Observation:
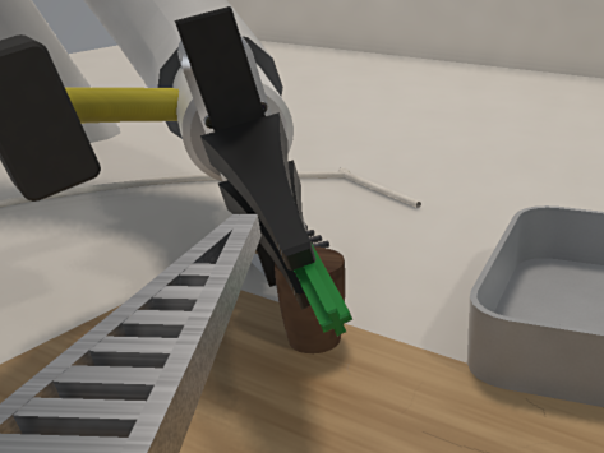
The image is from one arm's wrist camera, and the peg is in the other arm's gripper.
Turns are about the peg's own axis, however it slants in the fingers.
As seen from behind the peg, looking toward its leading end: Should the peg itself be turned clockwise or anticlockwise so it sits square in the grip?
anticlockwise

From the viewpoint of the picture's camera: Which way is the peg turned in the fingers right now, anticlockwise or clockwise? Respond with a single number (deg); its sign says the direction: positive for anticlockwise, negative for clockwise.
4.8

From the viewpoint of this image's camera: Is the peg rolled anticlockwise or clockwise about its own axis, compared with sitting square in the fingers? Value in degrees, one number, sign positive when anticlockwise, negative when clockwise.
4.8
